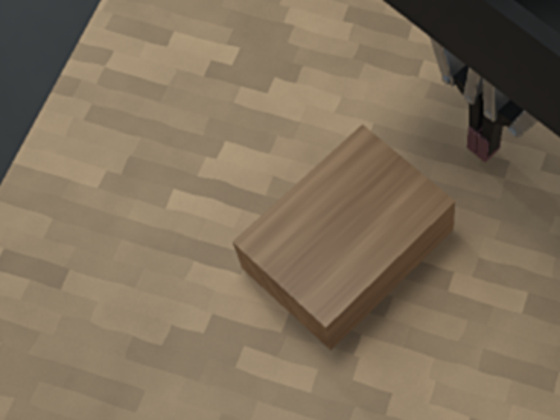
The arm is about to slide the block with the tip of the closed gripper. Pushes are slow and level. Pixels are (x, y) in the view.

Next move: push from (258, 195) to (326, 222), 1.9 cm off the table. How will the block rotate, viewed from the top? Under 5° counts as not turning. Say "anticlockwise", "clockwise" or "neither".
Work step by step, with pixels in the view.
In the view, it goes mostly right.
The center of mass is at (346, 235).
The push's line passes through the center of mass.
Pushing right, through the center of mass, slides it with almost no turn.
Answer: neither
